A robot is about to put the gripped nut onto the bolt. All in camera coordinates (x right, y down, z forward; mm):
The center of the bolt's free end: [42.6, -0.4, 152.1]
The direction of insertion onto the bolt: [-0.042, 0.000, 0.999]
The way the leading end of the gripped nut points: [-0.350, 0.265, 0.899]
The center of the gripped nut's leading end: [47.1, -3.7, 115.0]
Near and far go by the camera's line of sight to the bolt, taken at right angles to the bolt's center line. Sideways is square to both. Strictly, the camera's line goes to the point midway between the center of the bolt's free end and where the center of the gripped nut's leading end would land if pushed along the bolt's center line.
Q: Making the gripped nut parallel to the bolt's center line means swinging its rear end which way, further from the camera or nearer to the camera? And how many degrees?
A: Nearer, 19°
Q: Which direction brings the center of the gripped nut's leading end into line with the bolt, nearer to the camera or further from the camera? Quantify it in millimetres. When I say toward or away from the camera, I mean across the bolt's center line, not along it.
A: Nearer, 3 mm
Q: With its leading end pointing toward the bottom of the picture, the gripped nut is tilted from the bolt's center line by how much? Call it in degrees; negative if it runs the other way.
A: +15
